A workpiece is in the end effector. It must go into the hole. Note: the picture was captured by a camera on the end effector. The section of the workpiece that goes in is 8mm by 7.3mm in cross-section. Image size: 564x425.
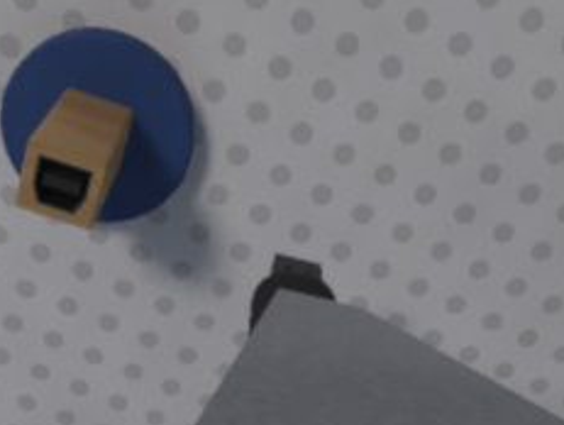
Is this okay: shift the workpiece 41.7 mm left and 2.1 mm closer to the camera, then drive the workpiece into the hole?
Not yet. Tilt the workpiece's back end 3° farther from the camera, pivoting on its tip. Turn it 5° clockwise, as seen from its back end. Then make that move, and guide it straight in.
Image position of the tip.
(292, 277)
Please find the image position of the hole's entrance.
(60, 186)
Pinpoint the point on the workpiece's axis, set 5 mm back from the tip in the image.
(293, 288)
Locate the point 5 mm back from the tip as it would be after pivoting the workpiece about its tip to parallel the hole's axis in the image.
(293, 290)
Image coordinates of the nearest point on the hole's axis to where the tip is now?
(51, 202)
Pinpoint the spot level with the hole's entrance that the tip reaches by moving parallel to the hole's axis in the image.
(292, 258)
